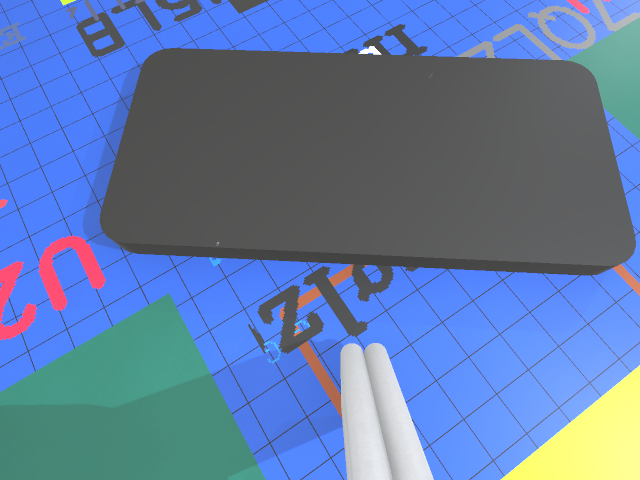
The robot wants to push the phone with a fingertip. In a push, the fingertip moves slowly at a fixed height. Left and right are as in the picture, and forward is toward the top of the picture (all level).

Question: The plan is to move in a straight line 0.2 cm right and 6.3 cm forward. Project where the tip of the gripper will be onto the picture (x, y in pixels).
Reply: [363, 171]

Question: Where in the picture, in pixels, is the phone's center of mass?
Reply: [362, 151]

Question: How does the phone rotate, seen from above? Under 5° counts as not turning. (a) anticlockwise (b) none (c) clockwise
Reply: b

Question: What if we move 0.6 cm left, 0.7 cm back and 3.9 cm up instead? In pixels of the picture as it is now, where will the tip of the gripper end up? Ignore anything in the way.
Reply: [349, 409]
